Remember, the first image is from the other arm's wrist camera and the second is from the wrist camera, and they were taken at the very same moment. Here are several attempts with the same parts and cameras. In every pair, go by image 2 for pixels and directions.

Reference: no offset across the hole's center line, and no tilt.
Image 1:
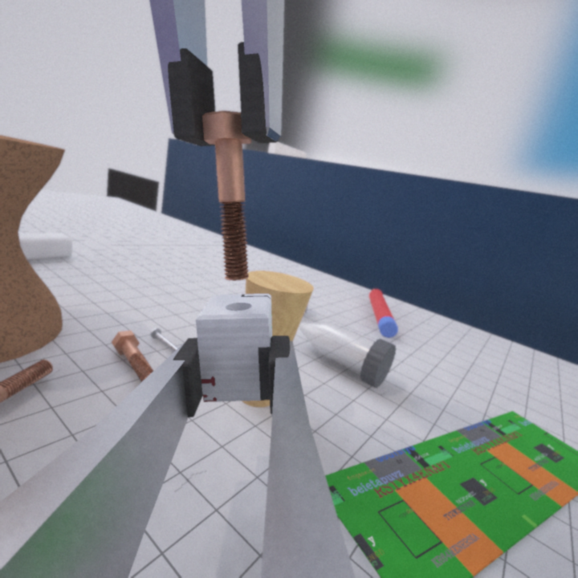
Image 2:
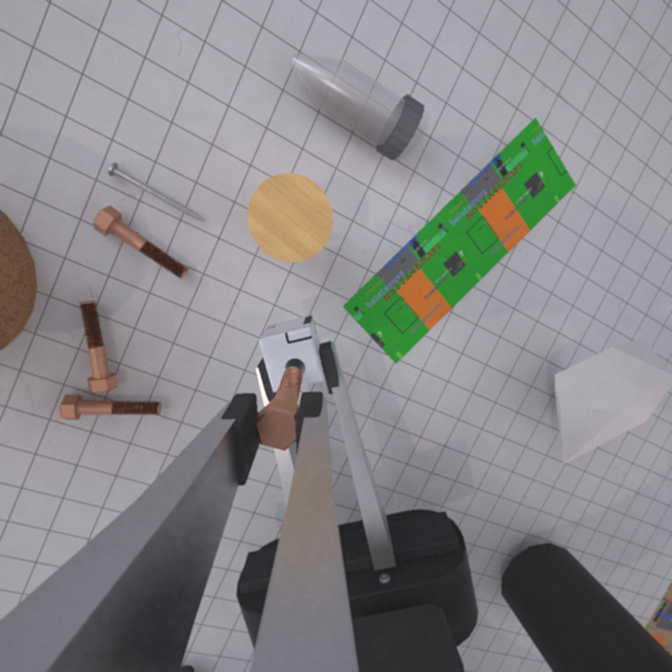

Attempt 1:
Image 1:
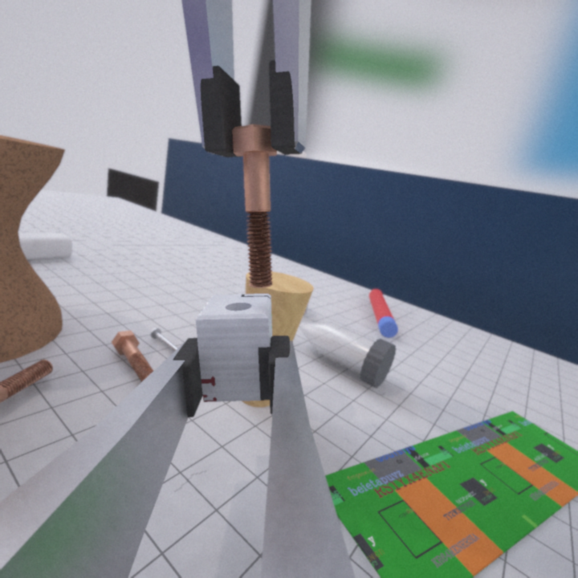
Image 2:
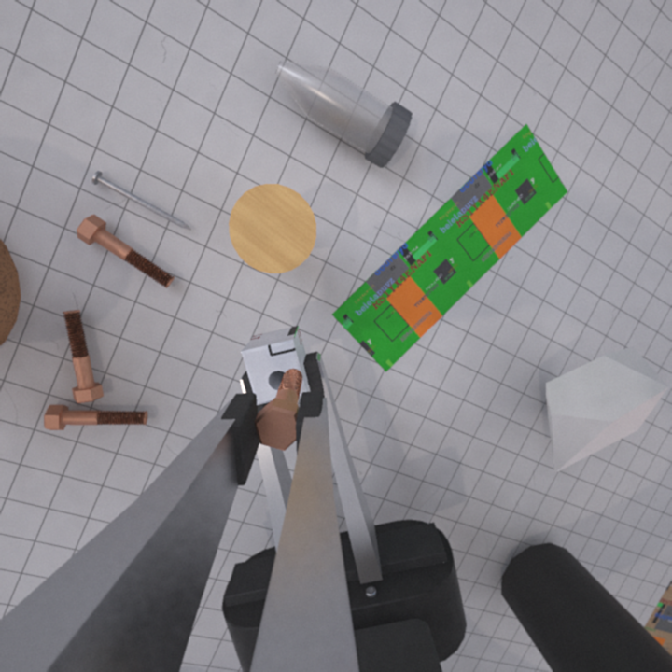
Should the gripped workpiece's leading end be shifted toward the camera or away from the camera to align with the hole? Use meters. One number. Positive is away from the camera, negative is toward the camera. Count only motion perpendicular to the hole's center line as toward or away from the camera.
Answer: 0.006
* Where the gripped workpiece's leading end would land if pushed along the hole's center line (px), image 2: (294, 372)
